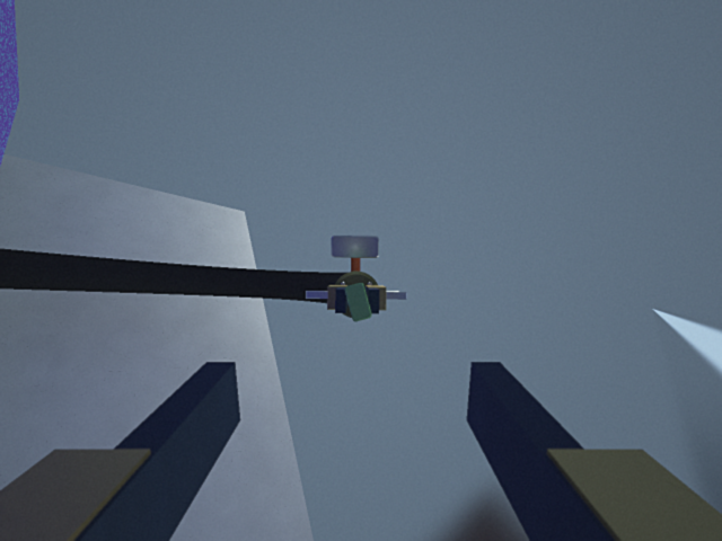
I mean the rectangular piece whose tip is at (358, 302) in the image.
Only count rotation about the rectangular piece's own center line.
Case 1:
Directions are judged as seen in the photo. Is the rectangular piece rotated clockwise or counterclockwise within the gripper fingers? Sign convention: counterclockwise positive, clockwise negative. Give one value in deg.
16
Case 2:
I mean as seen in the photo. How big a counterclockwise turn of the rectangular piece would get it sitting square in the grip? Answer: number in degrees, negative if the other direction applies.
-16
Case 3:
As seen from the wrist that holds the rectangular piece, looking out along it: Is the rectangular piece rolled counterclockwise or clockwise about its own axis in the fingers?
clockwise
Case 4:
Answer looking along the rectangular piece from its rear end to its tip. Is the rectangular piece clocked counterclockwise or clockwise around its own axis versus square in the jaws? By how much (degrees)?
clockwise, 16°
